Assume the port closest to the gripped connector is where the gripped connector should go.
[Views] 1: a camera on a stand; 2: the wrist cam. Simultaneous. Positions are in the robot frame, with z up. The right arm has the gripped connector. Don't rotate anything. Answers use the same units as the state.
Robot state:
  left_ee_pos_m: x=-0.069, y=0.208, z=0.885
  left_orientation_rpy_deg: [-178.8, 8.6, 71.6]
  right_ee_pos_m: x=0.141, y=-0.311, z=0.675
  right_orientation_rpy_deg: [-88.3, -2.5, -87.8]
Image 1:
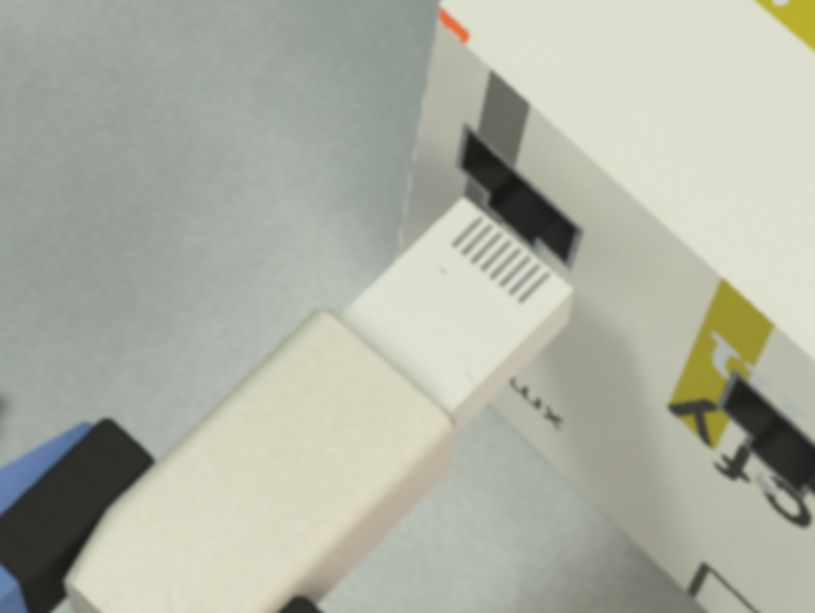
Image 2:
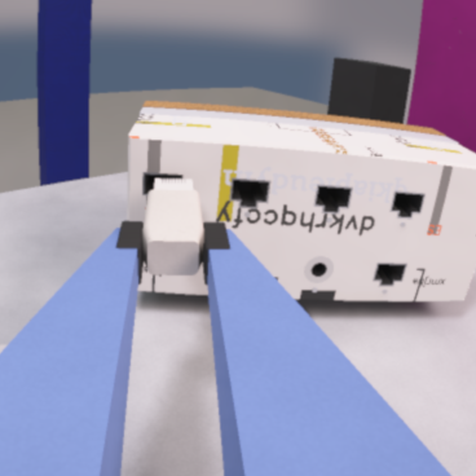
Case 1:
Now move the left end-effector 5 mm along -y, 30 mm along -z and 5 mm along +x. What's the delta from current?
x=0.005, y=-0.005, z=-0.030
